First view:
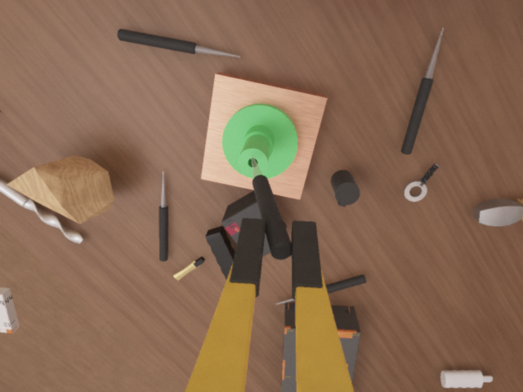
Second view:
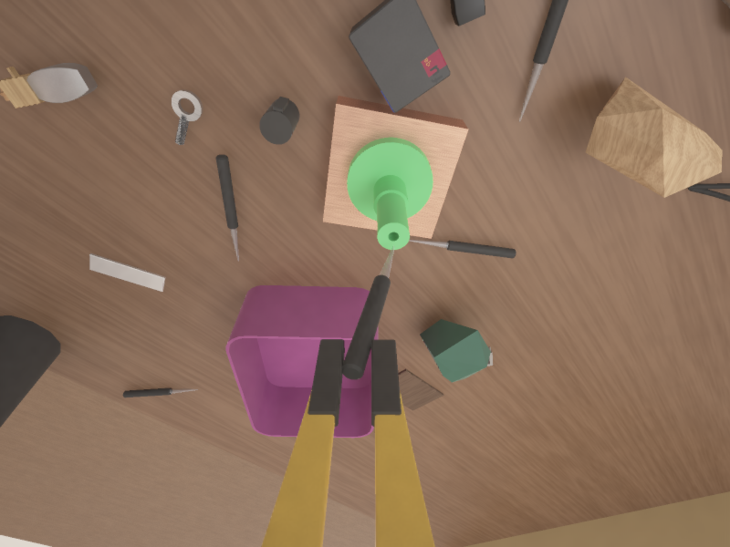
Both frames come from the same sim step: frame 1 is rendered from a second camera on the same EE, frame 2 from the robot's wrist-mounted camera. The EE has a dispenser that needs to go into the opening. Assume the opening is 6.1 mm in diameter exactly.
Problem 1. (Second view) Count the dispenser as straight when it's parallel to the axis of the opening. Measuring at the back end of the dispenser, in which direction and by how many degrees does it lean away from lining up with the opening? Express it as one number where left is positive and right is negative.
+12°

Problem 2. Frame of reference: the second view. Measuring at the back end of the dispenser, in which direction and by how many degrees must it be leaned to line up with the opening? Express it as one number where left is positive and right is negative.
-12°

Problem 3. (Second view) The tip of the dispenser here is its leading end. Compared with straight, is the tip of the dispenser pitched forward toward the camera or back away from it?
The tip is pitched back away from the camera.

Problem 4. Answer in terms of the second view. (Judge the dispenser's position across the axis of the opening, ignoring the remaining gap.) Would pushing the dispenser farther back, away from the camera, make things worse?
Yes

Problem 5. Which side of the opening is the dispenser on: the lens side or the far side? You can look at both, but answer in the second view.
the far side
